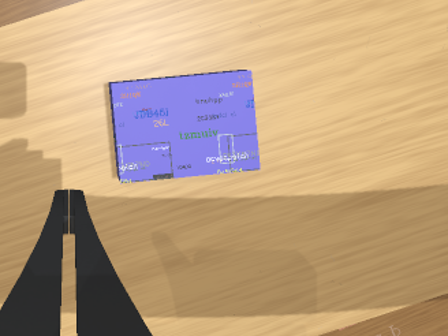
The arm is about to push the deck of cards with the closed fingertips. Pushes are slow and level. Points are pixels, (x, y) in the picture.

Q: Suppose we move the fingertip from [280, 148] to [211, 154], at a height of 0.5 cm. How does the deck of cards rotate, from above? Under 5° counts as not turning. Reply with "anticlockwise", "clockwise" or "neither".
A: clockwise
